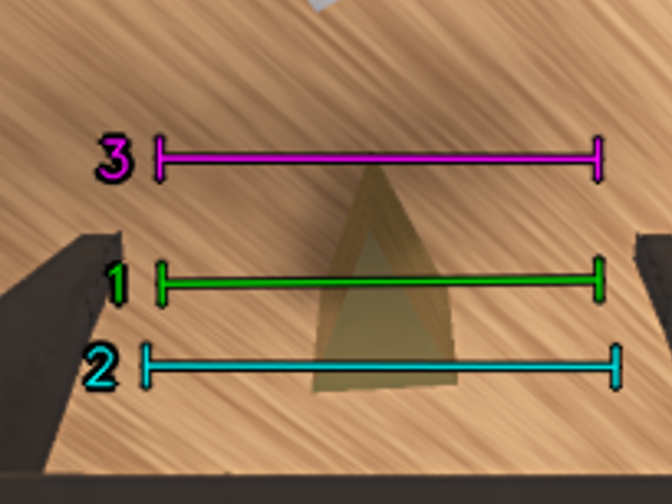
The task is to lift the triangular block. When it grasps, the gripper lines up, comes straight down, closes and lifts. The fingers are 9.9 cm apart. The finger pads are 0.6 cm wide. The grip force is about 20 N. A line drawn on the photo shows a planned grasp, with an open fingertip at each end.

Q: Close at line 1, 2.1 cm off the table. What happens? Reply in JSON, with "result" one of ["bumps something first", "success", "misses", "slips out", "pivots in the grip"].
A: {"result": "success"}
